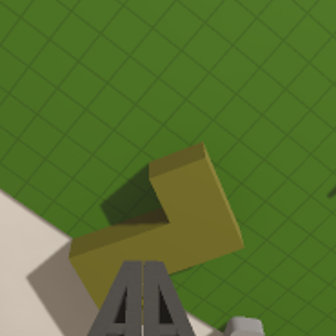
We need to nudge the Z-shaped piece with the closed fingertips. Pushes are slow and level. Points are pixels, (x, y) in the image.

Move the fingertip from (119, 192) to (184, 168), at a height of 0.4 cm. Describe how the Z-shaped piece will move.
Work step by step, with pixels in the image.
In the image, it goes mostly right.
The center of mass is at (155, 244). Projected to the push's height, it's at (155, 238).
The push's line passes above the center of mass.
Pushing right, above the center of mass, turns it clockwise.
Answer: It slides, and turns clockwise by about 20° (seen from above).
